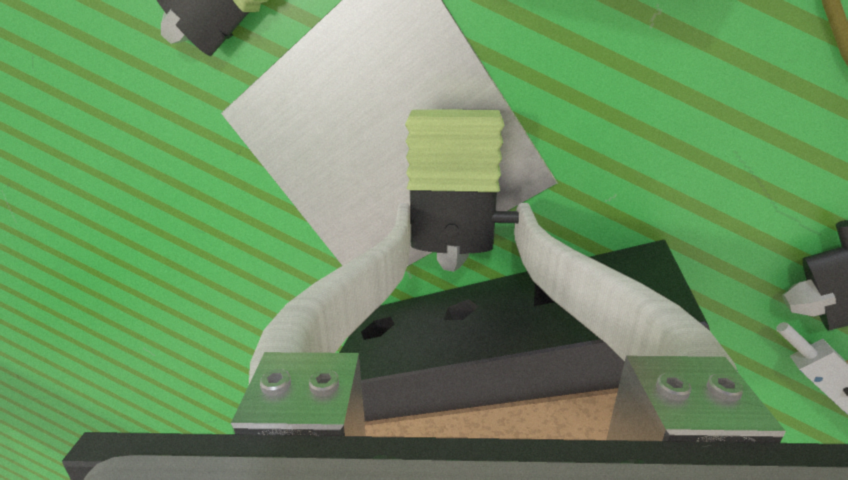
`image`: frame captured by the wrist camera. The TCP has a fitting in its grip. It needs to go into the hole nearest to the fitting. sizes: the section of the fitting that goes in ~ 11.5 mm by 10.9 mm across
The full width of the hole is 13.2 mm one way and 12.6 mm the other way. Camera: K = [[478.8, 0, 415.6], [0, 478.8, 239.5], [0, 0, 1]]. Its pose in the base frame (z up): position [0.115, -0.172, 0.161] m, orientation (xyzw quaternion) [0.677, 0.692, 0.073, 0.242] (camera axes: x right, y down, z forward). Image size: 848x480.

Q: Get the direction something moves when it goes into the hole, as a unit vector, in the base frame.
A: [0.93, 0.36, 0.00]
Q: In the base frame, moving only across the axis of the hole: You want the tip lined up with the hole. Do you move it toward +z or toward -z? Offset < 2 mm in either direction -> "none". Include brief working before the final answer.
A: Move to the right ≈ -3.0 mm, along [-0.33, 0.87, -0.35]
Move further from the camera ≈ -4.2 mm, along [0.13, -0.33, -0.94]
z: -3.0 × -0.35 + -4.2 × -0.94 = 5.0 mm
So: +z
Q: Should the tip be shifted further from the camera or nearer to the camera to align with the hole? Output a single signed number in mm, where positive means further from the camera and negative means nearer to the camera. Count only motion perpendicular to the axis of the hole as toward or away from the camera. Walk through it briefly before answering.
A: Tip at (451, 267), hole at (460, 310)
Gap along the axis ≈ 14.9 mm
Pushed straight in, it lands at (465, 302)
Its miss has a component of 5.6 px further from the camera
Scale that way ≈ 1.34 px/mm
Offset = 5.6 / 1.34 = 4.2 mm
So: -4.2
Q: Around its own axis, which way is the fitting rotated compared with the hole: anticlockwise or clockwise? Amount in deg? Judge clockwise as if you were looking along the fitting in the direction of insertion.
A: anticlockwise, 8°
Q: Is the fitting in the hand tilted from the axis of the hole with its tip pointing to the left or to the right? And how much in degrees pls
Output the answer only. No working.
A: left, 20°
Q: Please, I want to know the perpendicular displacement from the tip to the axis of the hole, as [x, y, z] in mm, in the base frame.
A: [0.5, -1.2, 5.0]
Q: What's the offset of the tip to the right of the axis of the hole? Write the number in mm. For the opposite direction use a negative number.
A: 3.0
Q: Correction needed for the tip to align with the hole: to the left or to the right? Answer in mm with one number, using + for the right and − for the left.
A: -3.0
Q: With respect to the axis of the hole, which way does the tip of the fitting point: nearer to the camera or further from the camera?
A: further
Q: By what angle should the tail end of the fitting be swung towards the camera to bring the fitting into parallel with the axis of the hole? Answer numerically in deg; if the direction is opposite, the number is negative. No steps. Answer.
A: -9
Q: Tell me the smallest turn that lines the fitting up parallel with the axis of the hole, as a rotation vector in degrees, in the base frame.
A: [0, -1, 22]
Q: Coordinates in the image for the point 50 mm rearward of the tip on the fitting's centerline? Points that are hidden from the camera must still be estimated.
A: (454, 125)
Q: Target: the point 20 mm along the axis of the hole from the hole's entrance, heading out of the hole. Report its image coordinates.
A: (440, 262)
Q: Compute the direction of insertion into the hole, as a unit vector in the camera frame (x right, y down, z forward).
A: [0.38, 0.87, 0.32]
